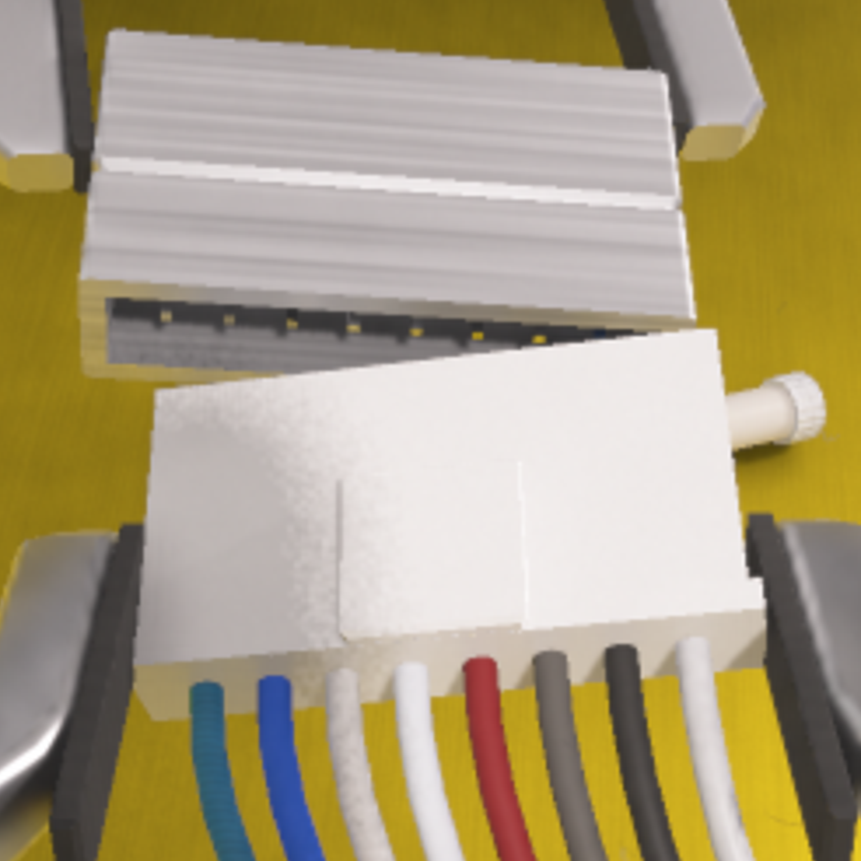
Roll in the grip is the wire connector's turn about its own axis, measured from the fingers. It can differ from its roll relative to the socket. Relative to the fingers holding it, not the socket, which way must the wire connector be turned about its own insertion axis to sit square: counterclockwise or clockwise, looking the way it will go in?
Clockwise
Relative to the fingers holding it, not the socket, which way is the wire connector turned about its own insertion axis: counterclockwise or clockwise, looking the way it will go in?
Counterclockwise
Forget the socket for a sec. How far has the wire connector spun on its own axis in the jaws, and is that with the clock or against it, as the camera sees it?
8 degrees against the clock
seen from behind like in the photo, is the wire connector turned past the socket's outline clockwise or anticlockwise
anticlockwise
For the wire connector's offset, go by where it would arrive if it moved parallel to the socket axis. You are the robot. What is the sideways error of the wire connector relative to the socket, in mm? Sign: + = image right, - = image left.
+3.5 mm
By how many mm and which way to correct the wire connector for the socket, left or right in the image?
3.5 mm left
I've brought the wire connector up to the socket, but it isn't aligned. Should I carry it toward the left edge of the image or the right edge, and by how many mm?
The left edge, 3.5 mm
